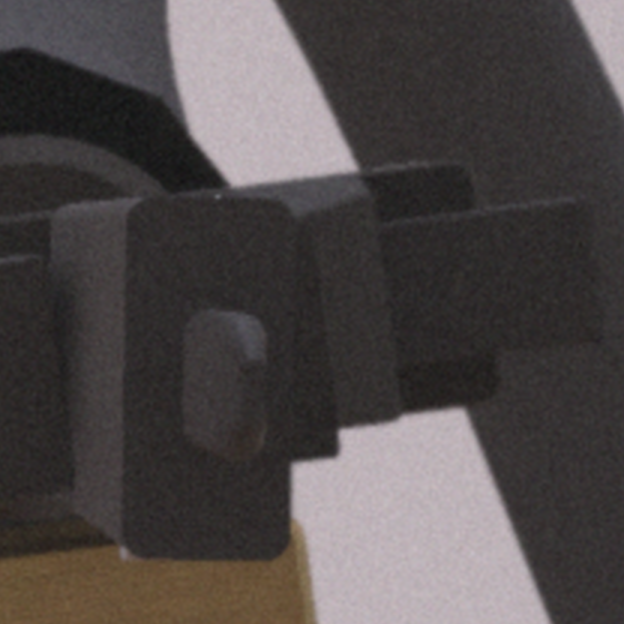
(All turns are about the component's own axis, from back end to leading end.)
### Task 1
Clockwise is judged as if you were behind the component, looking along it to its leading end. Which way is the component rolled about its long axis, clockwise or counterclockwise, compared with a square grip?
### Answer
counterclockwise
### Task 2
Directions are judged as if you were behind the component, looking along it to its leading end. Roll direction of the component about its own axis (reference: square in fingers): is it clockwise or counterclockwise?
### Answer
counterclockwise
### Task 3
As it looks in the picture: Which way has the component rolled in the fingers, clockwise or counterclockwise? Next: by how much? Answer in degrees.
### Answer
8° clockwise
